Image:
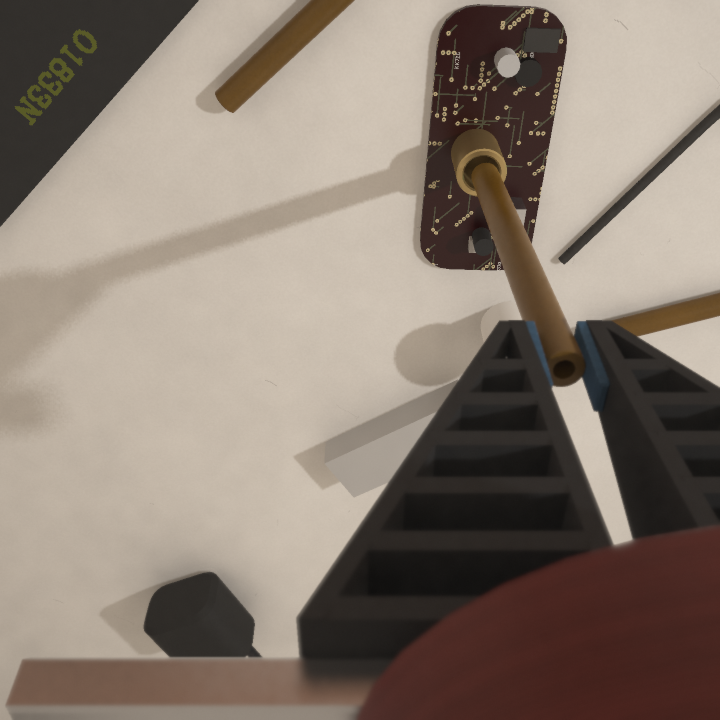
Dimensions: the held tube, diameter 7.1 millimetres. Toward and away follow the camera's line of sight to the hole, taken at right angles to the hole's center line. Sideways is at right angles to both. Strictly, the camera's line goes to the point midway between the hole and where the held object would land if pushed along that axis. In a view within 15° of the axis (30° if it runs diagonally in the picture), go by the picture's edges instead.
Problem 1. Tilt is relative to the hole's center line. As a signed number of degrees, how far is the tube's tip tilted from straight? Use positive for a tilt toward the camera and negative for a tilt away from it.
-3°
